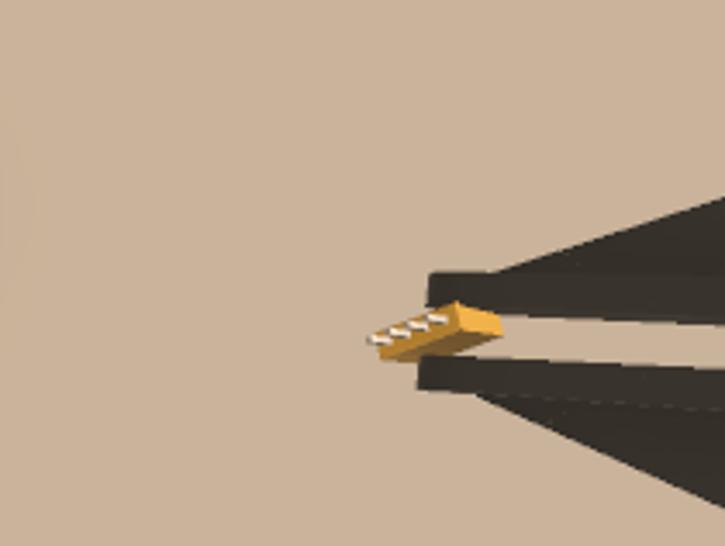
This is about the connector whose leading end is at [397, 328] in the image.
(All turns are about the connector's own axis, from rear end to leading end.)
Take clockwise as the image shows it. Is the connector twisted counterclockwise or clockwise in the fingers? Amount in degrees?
counterclockwise, 21.8°
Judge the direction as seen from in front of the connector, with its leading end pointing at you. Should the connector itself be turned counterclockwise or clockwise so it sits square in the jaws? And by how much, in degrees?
clockwise, 21.8°
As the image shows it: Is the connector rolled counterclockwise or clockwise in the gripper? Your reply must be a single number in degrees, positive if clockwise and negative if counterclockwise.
-21.8
